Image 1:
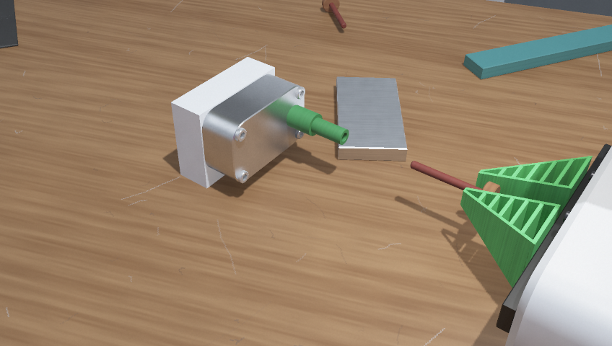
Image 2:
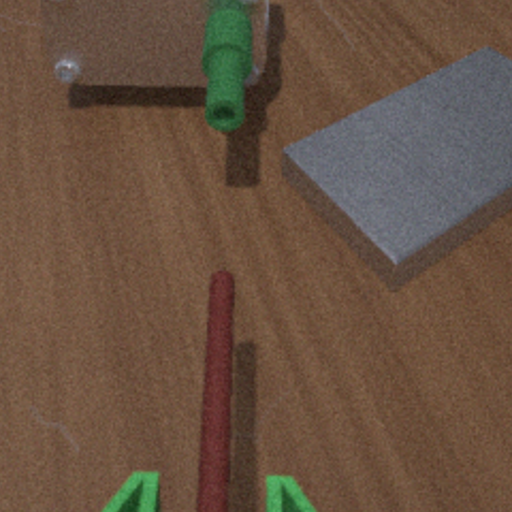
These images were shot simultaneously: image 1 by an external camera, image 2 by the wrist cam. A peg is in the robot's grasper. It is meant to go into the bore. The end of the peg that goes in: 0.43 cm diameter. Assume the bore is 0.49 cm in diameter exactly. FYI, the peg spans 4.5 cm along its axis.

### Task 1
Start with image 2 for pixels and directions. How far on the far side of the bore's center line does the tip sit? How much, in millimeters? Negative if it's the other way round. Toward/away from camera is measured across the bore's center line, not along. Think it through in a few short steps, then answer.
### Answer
Image 2: tip at (222, 275), bore at (224, 116)
Image 1: tip at (411, 164), bore at (344, 137)
Let g be the gap along the axis, d the offset away from image 2's camera, and s the offset to the right in image 2
s ≈ 1.1 mm
In image 2 it looks 26.3 mm out along the axis: 0.65 g + 0.76 d = 26.3
In image 1 it looks -0.7 mm across the axis (down is positive): 0.79 d - 0.61 s = -0.7
Solving: g = 40.5 mm, d = 0.0 mm
So: 0.0

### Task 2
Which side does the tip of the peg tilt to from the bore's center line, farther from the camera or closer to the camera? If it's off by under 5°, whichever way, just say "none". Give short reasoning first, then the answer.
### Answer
Tip at (222, 275)
30 mm back along its center line: (214, 476)
If it were straight, that would be at (214, 476)
The difference has a component of 0.0 px farther from the camera
At about 4.42 px/mm, that's 0.0 / 4.42 = 0.0 mm
Its tail end leans asin(0.0 / 30) = 0° that way
So: none

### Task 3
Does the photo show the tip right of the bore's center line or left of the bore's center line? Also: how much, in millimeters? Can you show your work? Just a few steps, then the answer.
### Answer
Tip at (222, 275), bore at (224, 116)
Gap along the axis ≈ 40.4 mm
Pushed straight in, it lands at (229, 116)
Its miss has a component of 4.9 px right
Scale that way ≈ 4.42 px/mm
Offset = 4.9 / 4.42 = 1.1 mm
So: right, 1.1 mm

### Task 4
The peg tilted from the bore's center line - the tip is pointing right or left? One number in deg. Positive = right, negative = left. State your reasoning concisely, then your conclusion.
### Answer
Tip at (222, 275)
30 mm back along its center line: (214, 476)
If it were straight, that would be at (214, 476)
The difference has a component of 0.0 px right
At about 7.48 px/mm, that's 0.0 / 7.48 = 0.0 mm
Its tail end leans asin(0.0 / 30) = 0° that way
So: 0

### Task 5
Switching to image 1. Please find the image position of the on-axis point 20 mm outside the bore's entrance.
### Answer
(376, 150)

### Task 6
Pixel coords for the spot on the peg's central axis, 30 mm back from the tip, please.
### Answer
(465, 186)

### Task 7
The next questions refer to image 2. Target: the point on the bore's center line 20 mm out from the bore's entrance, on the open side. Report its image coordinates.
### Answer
(220, 184)

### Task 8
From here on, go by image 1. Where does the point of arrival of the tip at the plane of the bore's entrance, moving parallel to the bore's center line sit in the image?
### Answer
(345, 136)

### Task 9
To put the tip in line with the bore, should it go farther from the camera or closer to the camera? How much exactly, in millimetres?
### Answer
closer, 0.8 mm
